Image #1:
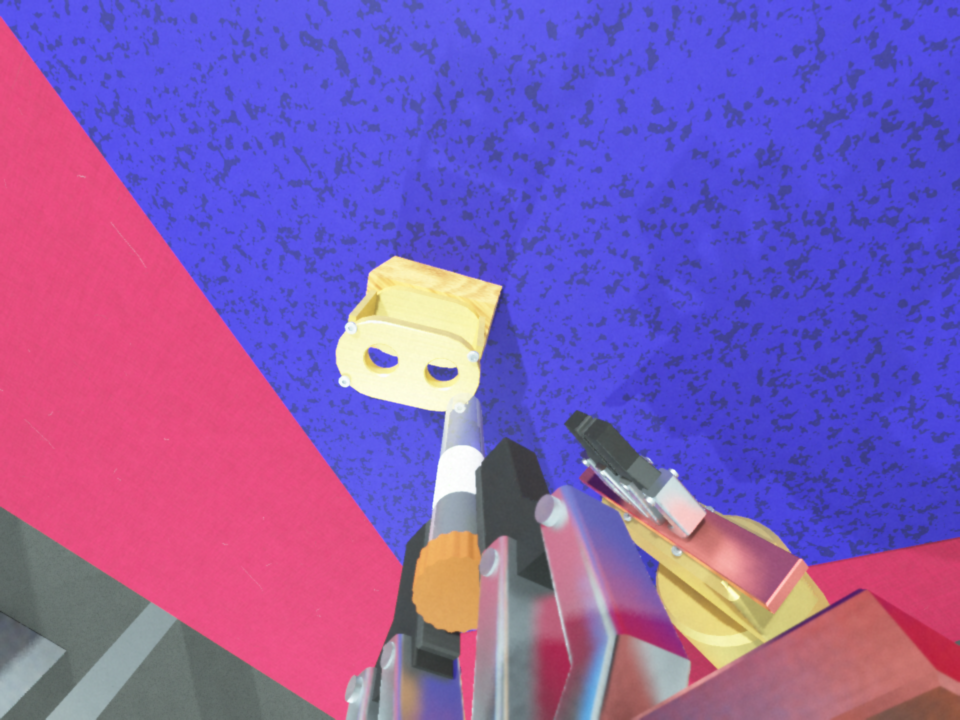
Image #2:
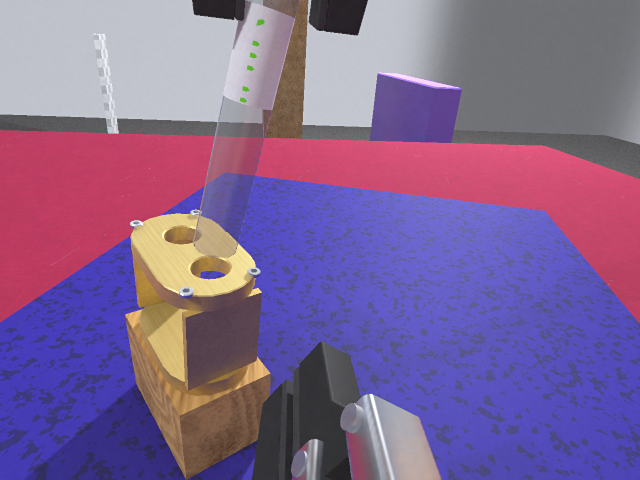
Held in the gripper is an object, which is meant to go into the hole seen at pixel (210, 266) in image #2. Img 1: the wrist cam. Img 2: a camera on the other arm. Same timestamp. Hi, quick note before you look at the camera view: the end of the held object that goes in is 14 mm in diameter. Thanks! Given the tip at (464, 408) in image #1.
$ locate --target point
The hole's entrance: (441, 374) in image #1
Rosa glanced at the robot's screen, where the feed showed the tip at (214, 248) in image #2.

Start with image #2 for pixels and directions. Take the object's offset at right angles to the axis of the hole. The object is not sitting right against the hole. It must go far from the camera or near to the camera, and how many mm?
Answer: Far from the camera, by 12.6 mm.
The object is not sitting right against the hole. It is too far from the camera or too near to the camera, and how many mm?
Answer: Too near to the camera, by 12.6 mm.
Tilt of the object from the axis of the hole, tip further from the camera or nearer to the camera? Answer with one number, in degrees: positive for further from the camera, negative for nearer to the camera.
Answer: -4
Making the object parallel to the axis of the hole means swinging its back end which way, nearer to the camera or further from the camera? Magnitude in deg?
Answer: nearer, 4°
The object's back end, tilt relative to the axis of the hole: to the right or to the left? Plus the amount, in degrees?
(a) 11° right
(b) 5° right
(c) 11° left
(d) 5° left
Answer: a
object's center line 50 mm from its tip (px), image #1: (462, 471)
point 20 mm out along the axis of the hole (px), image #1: (435, 398)
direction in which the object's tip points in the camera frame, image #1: [-0.02, -0.26, 0.97]
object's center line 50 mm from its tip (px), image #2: (249, 94)
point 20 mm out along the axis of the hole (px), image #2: (210, 219)
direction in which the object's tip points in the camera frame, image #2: [-0.29, 0.87, 0.39]
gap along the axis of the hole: 15.8 mm
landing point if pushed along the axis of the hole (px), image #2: (214, 287)
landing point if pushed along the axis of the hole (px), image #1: (466, 388)
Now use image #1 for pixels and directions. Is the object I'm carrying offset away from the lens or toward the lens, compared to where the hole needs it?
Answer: It's offset away from the lens.
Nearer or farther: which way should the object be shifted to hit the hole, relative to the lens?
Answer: Nearer
